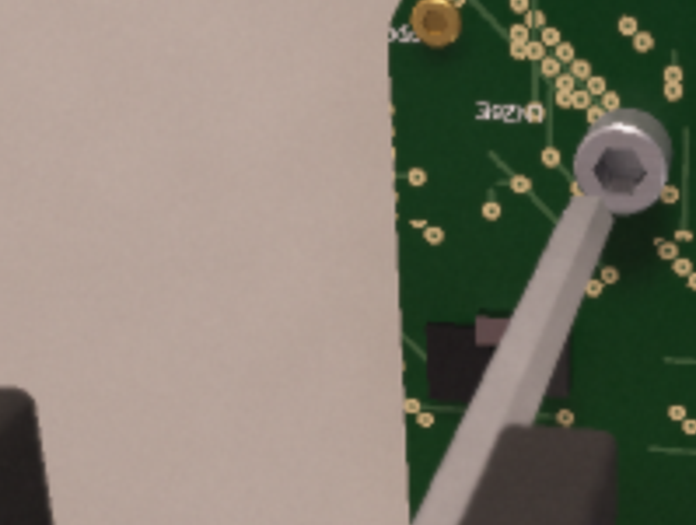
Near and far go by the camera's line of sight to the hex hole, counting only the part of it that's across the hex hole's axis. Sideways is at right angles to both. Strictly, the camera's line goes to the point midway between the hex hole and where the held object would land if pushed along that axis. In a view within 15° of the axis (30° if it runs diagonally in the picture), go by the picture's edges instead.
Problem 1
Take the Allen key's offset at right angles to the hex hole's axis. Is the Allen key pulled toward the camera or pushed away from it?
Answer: pulled
